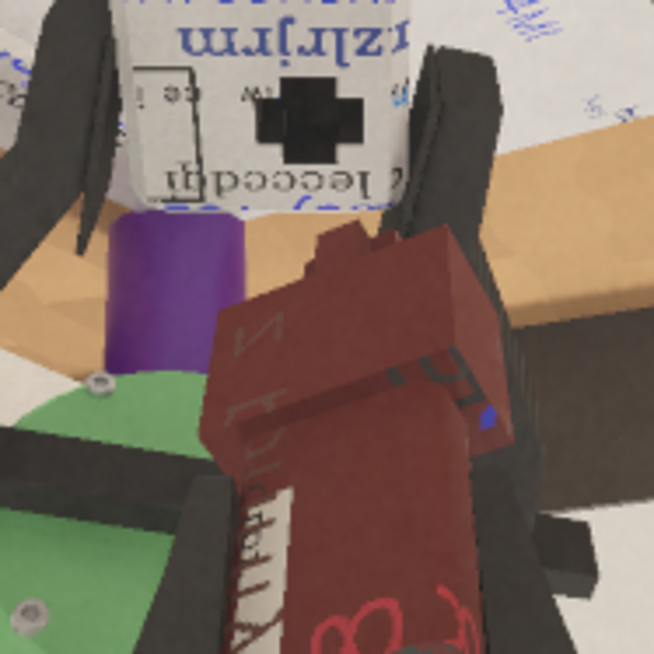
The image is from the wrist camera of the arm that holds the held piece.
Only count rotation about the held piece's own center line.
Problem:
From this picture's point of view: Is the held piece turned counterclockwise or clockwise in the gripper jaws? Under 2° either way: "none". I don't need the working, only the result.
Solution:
counterclockwise
